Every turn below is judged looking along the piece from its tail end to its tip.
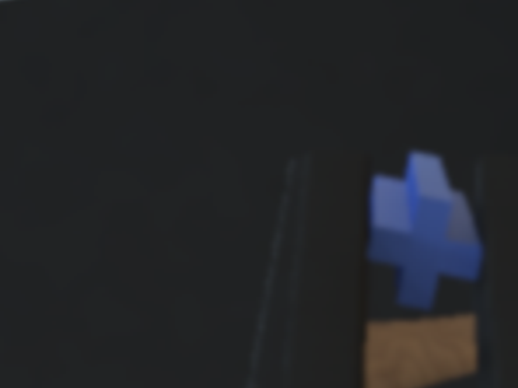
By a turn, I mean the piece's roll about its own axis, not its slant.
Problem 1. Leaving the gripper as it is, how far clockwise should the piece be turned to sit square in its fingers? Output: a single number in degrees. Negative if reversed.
-10.1
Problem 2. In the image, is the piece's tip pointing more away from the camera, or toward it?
away
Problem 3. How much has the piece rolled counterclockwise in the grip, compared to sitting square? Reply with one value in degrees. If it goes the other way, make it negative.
-10.1
